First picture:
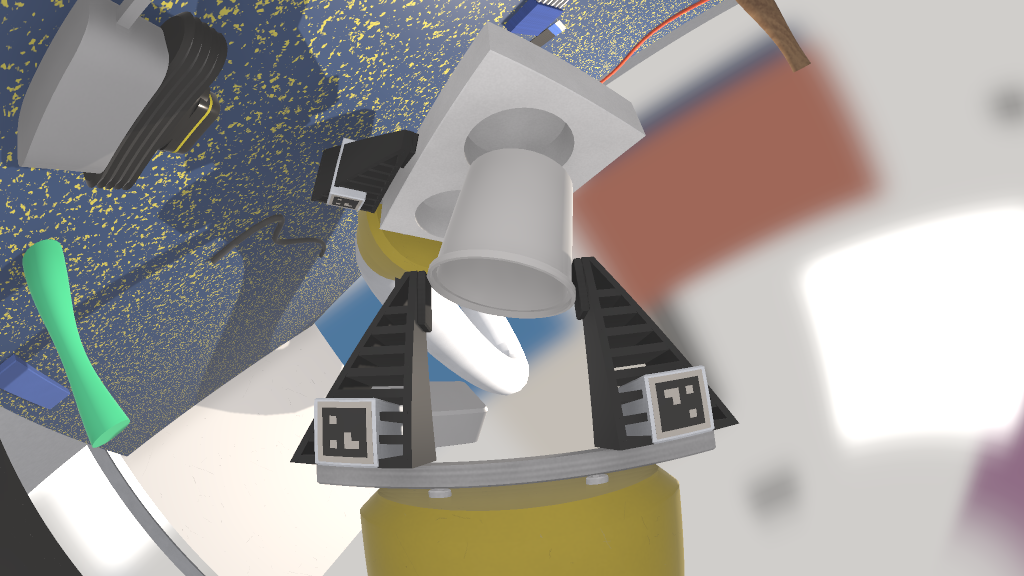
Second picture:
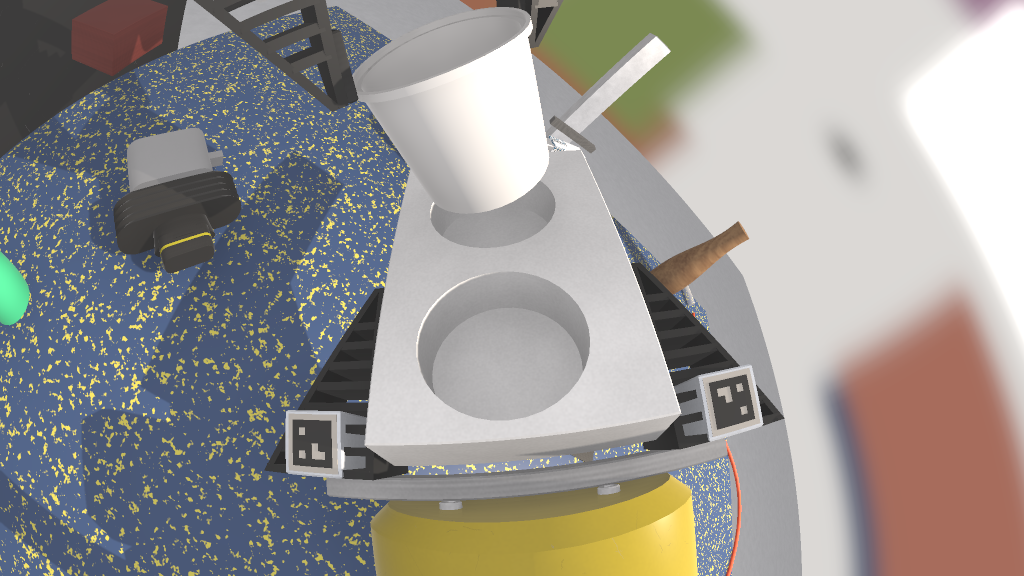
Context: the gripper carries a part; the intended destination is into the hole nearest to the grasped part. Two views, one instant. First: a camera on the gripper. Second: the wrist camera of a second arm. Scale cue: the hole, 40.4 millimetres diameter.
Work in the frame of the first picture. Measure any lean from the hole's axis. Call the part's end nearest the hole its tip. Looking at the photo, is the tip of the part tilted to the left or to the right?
To the right.

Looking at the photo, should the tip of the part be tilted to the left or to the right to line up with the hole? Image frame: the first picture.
To the left.

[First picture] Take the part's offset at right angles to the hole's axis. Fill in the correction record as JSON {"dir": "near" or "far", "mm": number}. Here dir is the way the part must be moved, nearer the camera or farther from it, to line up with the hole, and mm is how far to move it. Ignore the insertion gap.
{"dir": "near", "mm": 1.6}

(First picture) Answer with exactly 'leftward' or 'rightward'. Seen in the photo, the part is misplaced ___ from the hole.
leftward

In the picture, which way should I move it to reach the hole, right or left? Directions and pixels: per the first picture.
right

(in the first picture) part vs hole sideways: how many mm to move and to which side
1.8 mm, right

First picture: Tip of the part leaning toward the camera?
No
